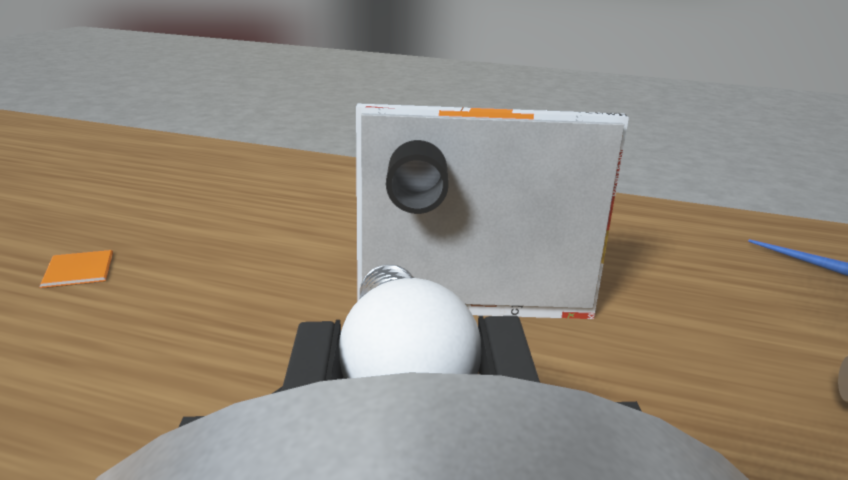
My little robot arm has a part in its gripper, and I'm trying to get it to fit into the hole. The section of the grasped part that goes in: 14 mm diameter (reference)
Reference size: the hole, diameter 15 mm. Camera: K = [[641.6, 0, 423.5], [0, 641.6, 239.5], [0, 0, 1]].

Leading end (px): (387, 290)
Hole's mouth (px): (417, 184)
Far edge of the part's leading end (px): (386, 316)
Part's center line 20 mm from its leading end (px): (401, 326)
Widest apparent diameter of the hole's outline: 51 px
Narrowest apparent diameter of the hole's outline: 48 px
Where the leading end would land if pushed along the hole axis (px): (396, 215)
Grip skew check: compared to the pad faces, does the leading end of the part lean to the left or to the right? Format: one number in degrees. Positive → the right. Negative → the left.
-9
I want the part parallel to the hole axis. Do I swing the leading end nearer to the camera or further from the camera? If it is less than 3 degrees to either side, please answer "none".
Nearer
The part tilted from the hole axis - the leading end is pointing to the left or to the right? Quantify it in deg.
Left, 11 degrees
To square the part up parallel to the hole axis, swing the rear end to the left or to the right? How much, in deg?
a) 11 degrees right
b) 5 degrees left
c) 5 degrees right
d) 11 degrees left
d
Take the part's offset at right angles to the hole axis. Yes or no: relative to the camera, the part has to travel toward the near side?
Yes
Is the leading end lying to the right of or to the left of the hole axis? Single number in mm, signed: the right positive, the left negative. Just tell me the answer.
-5.5
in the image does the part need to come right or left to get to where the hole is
right
